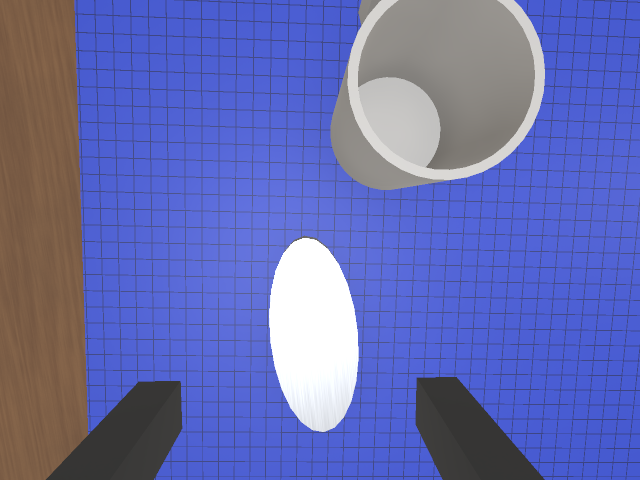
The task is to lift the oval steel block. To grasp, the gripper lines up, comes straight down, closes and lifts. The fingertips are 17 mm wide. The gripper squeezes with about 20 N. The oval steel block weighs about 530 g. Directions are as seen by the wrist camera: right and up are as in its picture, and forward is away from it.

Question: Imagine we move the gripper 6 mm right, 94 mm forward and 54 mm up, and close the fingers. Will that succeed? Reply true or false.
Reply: false

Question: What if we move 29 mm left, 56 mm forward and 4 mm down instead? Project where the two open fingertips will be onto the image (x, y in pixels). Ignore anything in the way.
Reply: (164, 362) and (327, 360)

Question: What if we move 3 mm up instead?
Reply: (183, 393) and (414, 389)

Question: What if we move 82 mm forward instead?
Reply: (236, 339) and (378, 337)

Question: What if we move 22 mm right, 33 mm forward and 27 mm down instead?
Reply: (263, 431) and (447, 428)
